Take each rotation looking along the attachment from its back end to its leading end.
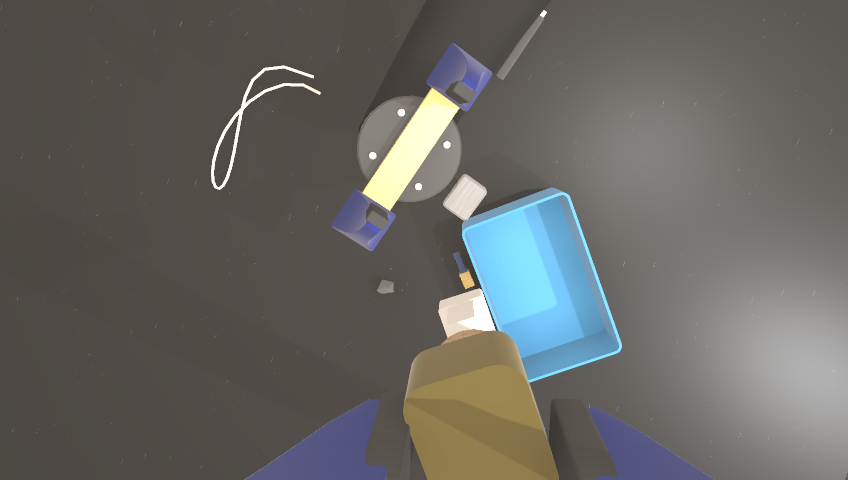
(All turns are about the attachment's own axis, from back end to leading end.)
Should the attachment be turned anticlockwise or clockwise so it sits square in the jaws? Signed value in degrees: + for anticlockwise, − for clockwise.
-20
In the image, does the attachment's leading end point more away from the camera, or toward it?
Away
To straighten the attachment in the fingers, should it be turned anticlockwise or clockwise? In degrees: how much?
Clockwise, 20 degrees
